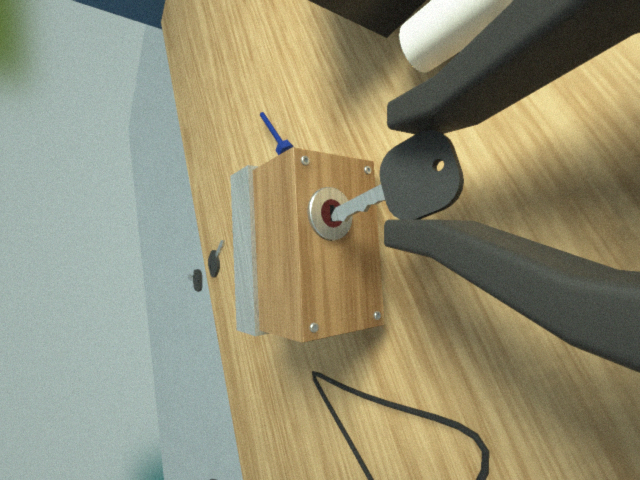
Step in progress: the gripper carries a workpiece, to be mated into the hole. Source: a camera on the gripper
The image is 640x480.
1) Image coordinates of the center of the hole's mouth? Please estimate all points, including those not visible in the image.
(332, 213)
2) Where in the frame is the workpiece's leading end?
(333, 218)
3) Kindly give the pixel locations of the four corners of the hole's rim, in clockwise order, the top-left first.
(329, 205), (334, 205), (335, 221), (330, 221)
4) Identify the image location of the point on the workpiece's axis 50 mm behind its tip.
(441, 165)
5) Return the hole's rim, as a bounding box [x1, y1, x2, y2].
[329, 205, 335, 221]
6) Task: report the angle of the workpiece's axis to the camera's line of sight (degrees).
52 deg
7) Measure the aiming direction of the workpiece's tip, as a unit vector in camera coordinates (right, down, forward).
[-0.68, 0.31, 0.66]
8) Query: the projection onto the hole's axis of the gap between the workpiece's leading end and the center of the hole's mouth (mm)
8.2 mm
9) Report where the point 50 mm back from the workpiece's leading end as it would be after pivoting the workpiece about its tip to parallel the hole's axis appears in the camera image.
(434, 196)
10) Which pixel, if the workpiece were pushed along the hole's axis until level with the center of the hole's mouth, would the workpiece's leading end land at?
(322, 221)
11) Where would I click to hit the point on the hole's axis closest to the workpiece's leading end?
(344, 210)
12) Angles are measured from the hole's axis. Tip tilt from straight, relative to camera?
12° toward the camera.
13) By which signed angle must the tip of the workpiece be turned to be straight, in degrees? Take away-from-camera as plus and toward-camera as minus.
+12°
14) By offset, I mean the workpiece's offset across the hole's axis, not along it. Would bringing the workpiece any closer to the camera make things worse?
Yes
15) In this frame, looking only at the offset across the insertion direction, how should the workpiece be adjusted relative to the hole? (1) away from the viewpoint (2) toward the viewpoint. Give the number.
1
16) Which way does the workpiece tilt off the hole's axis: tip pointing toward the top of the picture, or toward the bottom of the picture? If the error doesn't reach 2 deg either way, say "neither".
down
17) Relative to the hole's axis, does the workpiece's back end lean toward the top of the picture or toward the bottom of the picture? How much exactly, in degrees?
up, 11 deg
